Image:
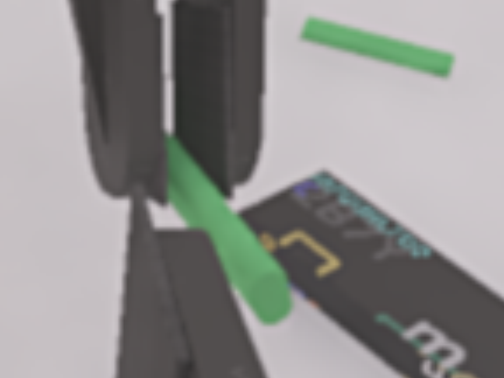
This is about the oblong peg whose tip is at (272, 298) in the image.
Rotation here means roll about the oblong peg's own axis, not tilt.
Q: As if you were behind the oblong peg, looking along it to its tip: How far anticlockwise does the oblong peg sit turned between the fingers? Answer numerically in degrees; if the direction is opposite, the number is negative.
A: -23

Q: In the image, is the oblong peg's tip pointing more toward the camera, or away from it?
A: toward

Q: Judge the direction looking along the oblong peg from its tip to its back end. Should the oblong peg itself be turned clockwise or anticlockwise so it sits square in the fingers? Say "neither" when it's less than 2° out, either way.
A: clockwise
